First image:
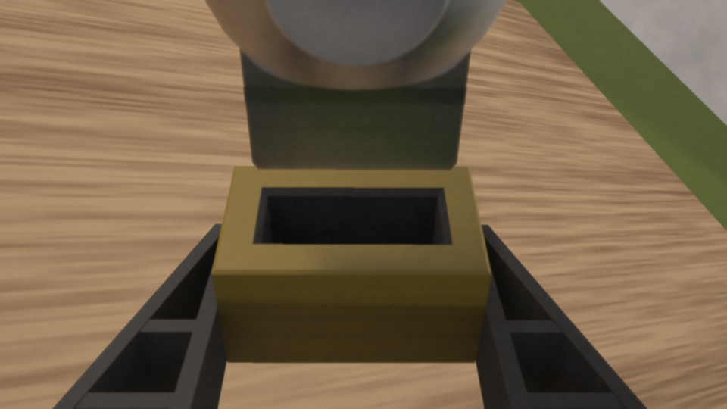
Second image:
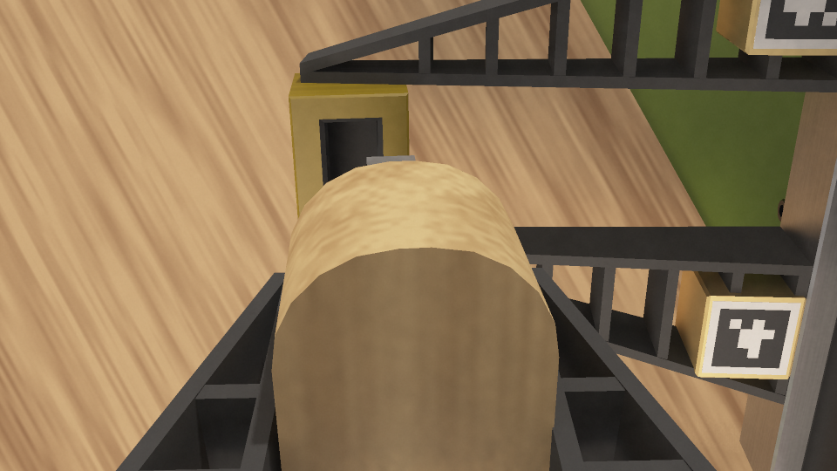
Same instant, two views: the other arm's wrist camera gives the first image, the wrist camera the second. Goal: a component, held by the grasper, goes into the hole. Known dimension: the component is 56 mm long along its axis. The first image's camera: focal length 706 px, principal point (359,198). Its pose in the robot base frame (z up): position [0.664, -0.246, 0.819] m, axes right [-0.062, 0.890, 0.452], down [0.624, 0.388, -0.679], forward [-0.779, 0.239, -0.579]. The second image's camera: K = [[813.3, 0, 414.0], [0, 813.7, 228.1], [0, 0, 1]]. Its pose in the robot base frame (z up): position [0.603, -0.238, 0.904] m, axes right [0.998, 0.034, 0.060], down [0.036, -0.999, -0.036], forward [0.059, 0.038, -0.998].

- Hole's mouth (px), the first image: (352,214)
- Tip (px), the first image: (354,148)
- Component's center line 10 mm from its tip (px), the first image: (355,59)
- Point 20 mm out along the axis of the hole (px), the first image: (353,64)
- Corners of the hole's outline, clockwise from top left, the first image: (267,191), (438,191), (445,240), (260,239)
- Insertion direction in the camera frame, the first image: [-0.01, 0.76, 0.65]
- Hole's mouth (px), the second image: (353,183)
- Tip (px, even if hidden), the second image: (391,214)
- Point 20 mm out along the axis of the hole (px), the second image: (353,233)
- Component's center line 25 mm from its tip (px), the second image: (400,294)
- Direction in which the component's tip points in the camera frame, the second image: [-0.07, -0.41, 0.91]
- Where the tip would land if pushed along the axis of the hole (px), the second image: (388,181)
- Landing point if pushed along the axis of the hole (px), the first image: (354,249)
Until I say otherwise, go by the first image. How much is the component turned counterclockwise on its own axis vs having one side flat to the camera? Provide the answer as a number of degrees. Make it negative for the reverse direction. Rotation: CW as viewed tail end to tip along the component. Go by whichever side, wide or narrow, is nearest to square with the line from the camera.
0
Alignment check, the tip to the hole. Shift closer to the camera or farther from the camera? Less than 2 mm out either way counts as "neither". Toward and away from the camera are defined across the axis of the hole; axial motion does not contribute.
Farther
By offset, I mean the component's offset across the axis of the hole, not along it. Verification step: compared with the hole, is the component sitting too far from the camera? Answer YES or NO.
NO
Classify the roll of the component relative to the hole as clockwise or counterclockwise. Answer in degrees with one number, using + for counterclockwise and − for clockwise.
0
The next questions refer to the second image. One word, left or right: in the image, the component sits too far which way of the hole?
right
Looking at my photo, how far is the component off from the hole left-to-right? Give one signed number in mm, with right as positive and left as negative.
+5.8 mm
